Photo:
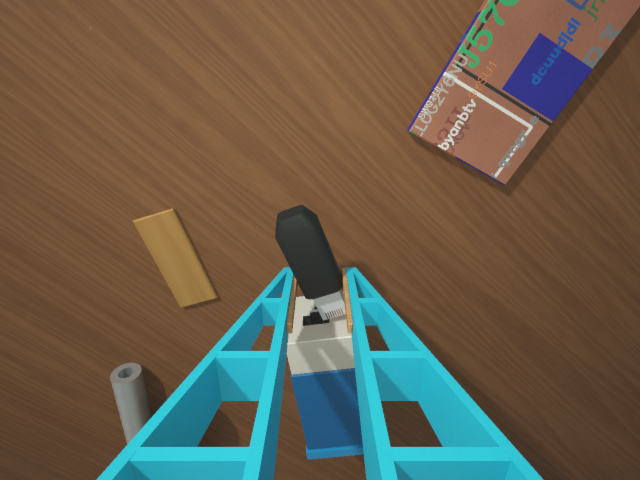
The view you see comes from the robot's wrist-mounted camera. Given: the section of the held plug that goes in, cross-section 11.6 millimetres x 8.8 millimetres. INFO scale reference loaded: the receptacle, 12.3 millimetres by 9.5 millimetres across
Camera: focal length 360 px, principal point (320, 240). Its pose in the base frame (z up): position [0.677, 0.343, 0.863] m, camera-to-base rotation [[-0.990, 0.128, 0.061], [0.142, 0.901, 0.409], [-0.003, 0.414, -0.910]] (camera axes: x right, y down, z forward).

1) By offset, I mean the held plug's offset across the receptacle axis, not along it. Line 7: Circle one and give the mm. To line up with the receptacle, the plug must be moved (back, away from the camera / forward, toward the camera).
Back, away from the camera, 2.7 mm
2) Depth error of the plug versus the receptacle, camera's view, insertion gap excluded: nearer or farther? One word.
nearer
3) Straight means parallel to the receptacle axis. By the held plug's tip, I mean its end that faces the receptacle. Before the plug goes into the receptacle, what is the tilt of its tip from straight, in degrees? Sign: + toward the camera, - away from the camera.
-6°
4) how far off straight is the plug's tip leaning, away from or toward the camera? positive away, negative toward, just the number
+6°
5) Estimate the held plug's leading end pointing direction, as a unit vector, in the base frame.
[-0.21, 0.97, -0.11]
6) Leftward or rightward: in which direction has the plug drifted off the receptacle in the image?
Rightward
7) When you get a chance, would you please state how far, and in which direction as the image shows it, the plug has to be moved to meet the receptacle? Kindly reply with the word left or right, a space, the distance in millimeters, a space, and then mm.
left 9.1 mm
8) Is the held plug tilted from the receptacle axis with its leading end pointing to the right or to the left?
right
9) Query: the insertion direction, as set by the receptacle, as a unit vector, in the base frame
[0.00, 1.00, 0.00]
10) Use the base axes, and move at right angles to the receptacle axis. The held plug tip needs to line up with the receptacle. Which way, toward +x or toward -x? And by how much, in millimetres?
9.3 mm +x
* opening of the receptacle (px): (316, 319)
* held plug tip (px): (335, 312)
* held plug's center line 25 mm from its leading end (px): (315, 268)
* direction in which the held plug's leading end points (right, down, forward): [0.34, 0.80, 0.49]
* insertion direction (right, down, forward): [0.14, 0.90, 0.41]
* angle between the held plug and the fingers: 83 deg
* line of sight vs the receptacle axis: 54 deg
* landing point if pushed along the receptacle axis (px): (336, 319)
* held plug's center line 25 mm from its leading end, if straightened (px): (328, 262)
